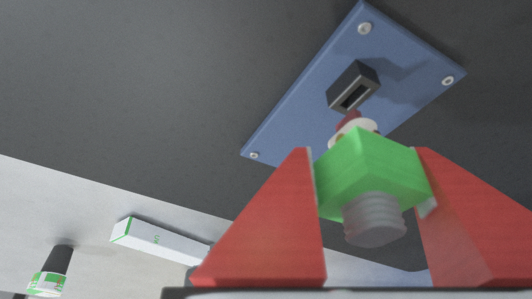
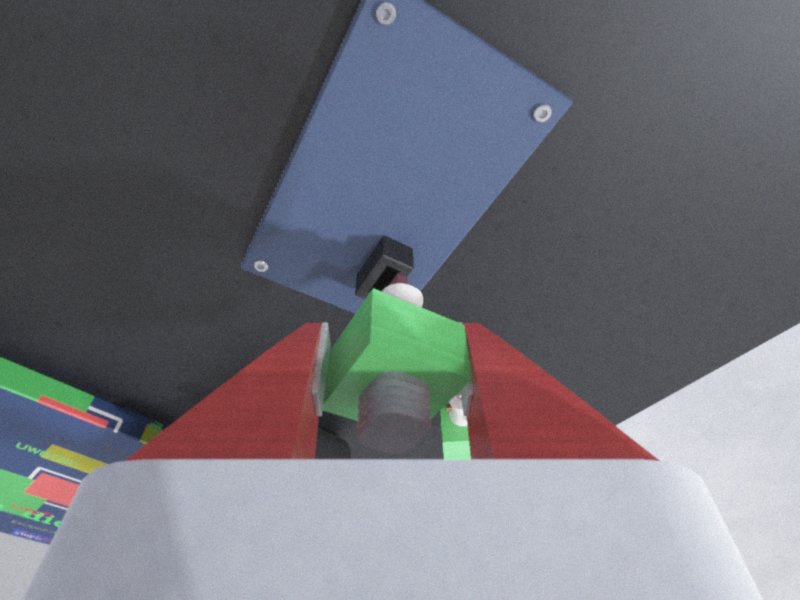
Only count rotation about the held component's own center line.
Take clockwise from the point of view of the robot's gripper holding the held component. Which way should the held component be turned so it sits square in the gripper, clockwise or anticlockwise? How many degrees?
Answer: anticlockwise, 28 degrees
